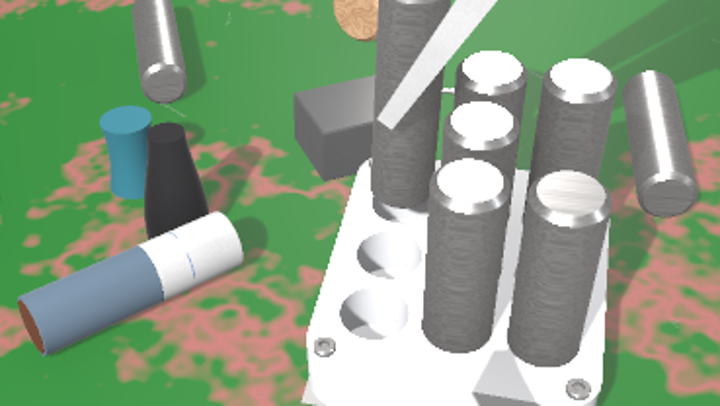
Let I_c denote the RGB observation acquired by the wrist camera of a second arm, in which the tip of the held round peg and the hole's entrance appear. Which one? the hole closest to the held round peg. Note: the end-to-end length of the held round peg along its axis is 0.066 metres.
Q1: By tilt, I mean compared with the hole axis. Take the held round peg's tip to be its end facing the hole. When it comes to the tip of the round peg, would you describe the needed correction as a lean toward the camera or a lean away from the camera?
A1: Away
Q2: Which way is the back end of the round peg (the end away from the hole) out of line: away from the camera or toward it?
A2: Away from the camera
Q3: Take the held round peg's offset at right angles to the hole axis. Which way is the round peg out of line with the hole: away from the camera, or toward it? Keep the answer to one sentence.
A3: It is out of line toward the camera.
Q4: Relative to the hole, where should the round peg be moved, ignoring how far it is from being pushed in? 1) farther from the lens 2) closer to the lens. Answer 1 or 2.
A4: 1
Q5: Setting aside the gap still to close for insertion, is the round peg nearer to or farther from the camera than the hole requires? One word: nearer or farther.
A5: nearer
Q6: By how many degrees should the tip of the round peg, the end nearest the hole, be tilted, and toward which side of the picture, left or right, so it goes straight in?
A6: 2° to the right
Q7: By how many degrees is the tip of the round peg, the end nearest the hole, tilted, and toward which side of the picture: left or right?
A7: 2° to the left
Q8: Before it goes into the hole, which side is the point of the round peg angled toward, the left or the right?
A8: It's angled toward the left.
